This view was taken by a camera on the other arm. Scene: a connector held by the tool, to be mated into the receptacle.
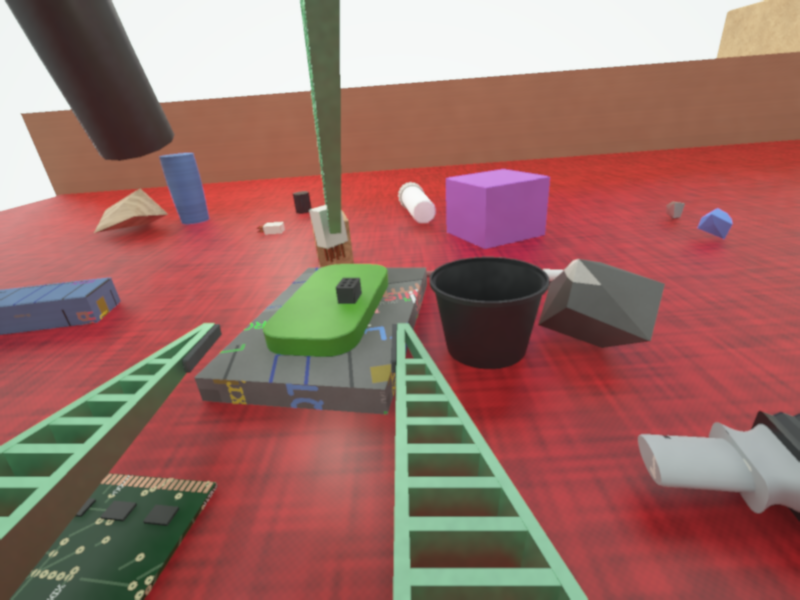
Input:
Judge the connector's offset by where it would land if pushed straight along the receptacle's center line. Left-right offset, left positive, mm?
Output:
3.9 mm
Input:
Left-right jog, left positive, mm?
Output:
-3.9 mm
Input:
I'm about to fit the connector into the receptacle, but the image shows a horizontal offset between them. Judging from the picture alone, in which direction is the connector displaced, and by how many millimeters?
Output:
Left, 3.9 mm.
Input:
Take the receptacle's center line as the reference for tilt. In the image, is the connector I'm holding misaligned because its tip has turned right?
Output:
Yes
